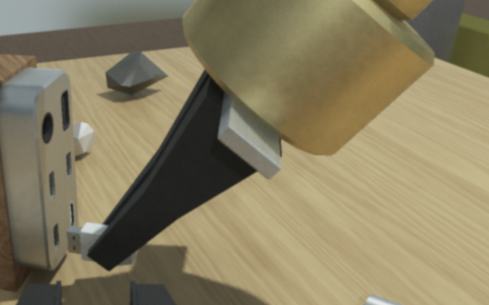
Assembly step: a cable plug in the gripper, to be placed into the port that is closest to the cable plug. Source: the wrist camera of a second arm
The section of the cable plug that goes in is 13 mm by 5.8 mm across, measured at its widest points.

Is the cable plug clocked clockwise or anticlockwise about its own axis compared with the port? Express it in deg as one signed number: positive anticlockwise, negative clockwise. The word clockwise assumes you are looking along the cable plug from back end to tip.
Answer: 0

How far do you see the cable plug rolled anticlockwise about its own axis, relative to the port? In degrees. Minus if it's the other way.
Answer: 0

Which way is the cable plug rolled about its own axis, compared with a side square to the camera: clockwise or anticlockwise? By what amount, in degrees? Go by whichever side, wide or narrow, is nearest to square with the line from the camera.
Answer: anticlockwise, 34°

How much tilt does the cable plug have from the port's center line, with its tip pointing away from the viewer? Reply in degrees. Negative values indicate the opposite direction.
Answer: 0
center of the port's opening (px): [56, 236]
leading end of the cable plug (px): [69, 238]
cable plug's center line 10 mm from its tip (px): [88, 241]
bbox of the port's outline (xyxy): [53, 222, 59, 251]
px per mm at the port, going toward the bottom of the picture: 2.0
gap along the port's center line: 7 mm
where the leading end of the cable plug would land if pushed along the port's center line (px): [56, 237]
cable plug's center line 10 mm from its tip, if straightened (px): [88, 241]
